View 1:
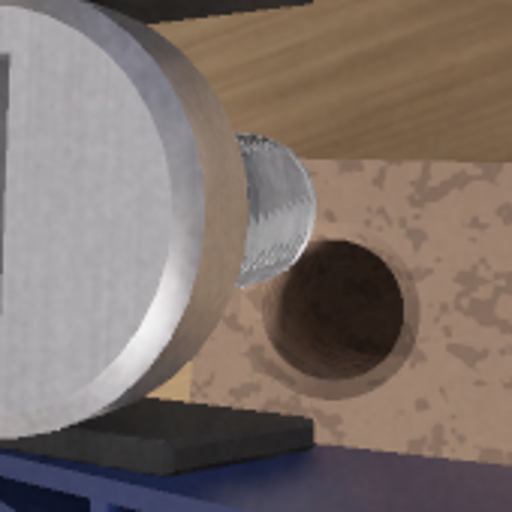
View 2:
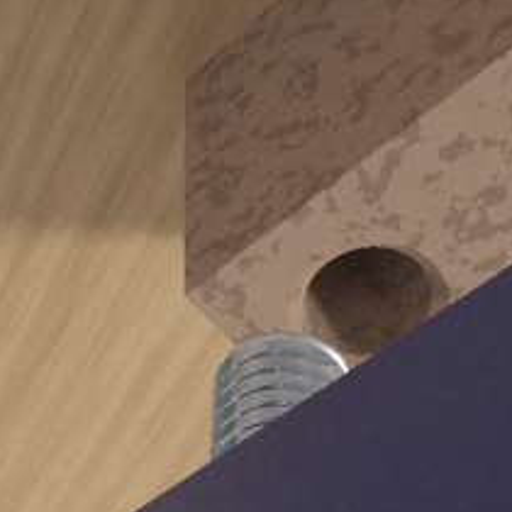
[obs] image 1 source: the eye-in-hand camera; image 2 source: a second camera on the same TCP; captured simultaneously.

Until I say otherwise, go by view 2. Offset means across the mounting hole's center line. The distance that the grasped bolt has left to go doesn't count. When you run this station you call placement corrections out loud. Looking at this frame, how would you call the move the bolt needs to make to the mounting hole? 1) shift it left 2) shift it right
2

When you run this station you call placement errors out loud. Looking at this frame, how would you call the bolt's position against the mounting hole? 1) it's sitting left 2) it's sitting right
1

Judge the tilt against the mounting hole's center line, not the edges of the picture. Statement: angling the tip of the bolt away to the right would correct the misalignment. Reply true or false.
false

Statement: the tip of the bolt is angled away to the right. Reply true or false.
true

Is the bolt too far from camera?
No

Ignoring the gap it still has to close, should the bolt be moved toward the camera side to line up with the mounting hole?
No

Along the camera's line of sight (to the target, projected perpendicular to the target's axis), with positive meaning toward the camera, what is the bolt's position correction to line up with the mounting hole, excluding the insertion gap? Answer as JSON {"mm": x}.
{"mm": -6.5}
